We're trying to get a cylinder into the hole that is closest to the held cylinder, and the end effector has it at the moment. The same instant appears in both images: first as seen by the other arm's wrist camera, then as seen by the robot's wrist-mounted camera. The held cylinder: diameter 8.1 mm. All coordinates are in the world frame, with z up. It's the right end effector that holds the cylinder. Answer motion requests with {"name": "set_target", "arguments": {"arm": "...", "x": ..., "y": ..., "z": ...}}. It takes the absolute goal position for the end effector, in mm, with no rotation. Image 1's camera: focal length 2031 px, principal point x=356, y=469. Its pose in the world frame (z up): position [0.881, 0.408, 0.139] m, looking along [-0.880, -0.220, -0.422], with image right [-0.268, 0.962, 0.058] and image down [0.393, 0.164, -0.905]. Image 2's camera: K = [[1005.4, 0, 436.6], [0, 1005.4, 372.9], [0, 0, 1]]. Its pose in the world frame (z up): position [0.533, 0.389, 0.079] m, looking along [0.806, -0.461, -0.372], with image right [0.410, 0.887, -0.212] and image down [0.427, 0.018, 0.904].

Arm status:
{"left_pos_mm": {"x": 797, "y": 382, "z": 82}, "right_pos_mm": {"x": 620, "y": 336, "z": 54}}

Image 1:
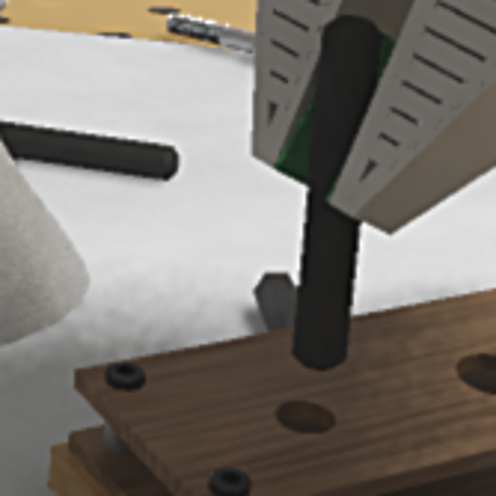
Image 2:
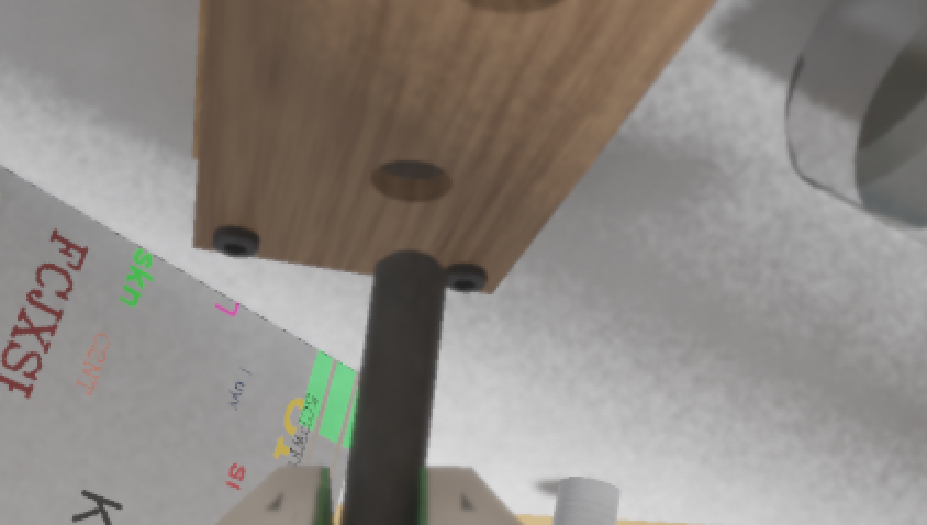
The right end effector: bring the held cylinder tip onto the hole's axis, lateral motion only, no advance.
{"name": "set_target", "arguments": {"arm": "right", "x": 620, "y": 335, "z": 54}}
